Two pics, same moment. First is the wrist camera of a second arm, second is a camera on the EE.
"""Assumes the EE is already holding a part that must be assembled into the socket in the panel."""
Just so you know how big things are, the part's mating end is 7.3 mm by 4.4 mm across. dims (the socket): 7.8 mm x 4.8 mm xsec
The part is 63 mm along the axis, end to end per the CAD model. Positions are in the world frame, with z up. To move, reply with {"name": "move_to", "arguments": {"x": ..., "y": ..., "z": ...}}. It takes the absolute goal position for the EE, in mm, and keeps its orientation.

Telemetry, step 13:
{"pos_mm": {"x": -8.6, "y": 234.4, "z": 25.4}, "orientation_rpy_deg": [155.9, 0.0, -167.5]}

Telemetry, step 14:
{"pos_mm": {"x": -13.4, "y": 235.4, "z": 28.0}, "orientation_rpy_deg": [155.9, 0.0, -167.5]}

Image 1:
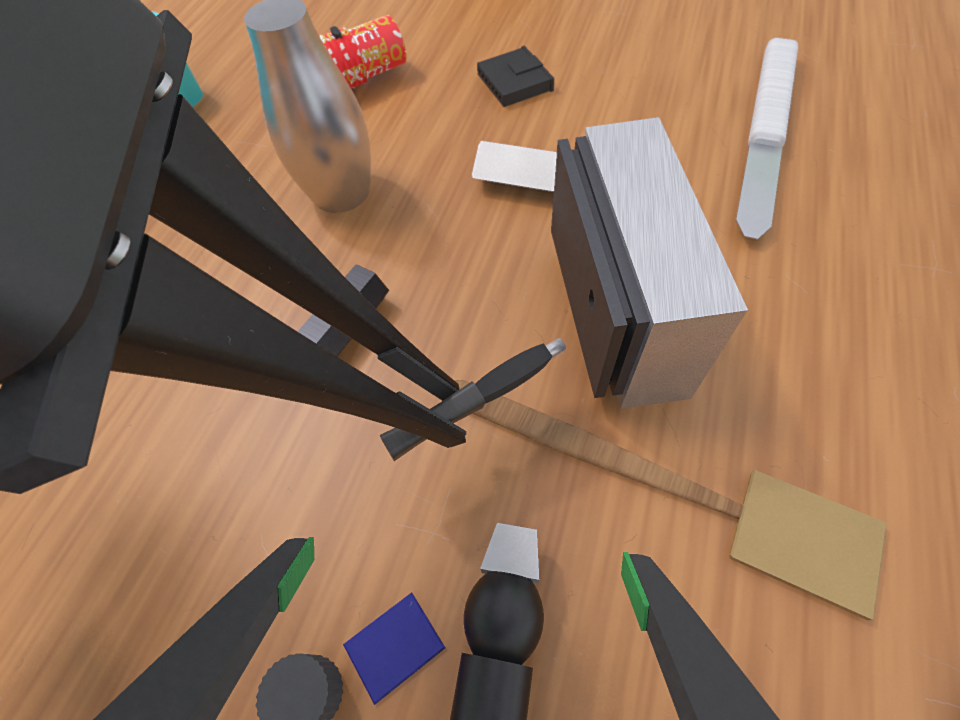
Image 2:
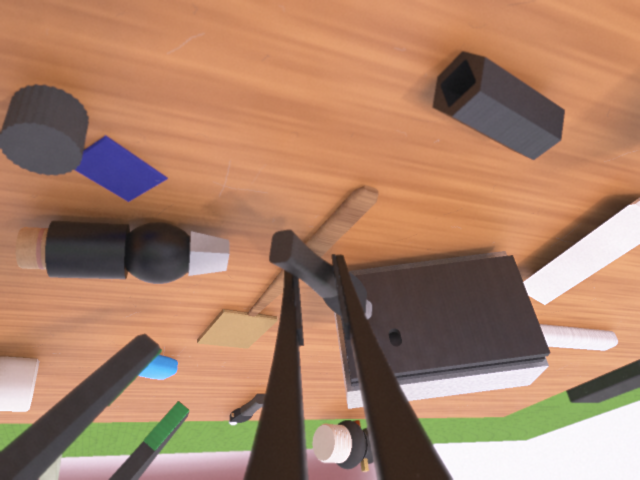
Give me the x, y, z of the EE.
{"x": -13.4, "y": 235.4, "z": 28.0}
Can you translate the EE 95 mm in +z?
{"name": "move_to", "arguments": {"x": -13.4, "y": 235.4, "z": 123.0}}
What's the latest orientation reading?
[155.9, 0.0, -167.5]
